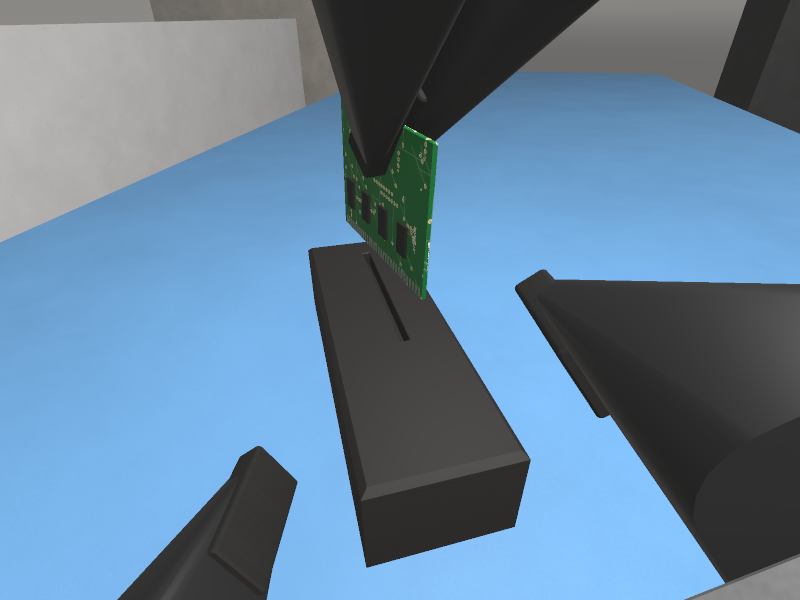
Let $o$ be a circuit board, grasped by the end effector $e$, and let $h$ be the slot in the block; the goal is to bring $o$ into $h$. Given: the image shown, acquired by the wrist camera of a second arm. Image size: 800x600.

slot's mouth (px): (382, 289)
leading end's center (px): (380, 255)
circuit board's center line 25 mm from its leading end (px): (381, 192)
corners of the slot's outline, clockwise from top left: (362, 253), (369, 252), (409, 339), (400, 341)
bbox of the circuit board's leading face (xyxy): [347, 221, 423, 298]
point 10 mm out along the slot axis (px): (381, 266)
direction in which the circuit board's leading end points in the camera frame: [-0.03, 0.81, 0.59]
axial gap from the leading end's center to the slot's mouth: 12.5 mm
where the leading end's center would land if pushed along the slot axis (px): (381, 283)
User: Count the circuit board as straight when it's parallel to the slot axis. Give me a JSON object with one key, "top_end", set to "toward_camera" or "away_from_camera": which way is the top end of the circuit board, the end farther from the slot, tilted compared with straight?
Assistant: {"top_end": "toward_camera"}
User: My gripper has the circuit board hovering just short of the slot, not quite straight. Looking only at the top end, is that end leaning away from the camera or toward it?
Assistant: Toward the camera.
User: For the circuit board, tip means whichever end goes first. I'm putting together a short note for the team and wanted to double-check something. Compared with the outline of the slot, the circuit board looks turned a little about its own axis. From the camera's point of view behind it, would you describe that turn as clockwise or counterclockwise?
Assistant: Counterclockwise
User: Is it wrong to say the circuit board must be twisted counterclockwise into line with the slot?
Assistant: Yes
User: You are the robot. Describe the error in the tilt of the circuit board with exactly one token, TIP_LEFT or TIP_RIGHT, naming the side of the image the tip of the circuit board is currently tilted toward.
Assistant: TIP_LEFT
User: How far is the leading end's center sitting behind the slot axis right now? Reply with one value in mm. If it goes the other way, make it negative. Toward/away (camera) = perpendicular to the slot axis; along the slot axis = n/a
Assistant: +4.9
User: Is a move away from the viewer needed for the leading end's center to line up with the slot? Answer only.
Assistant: no
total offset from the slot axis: 4.9 mm
